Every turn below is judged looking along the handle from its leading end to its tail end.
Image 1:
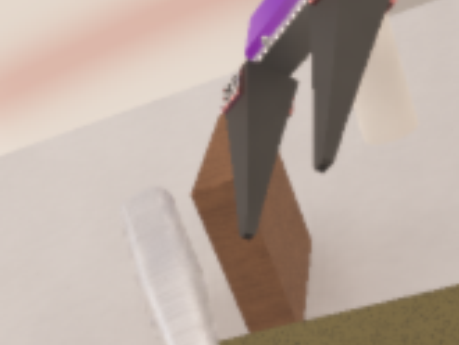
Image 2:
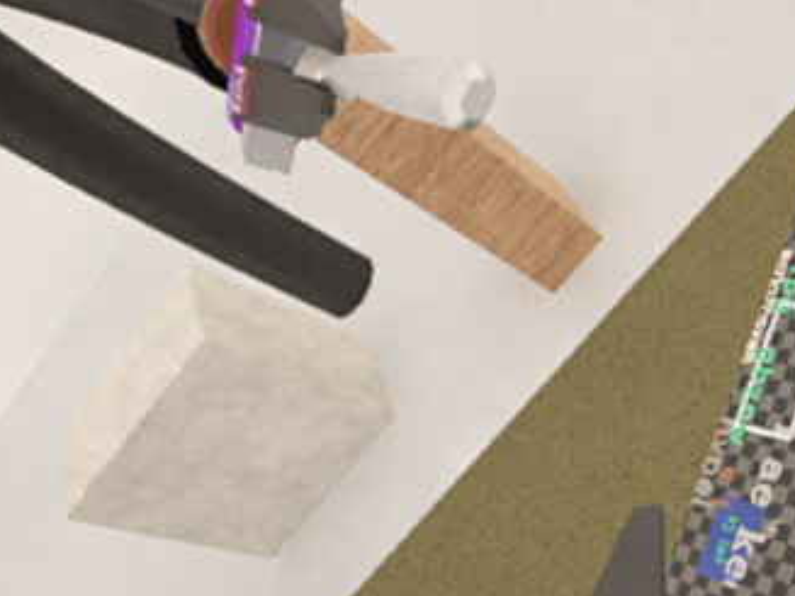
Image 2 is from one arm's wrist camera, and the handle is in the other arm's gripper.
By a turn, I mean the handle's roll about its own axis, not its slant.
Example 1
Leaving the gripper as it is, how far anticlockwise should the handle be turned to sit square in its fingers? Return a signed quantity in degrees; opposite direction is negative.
20
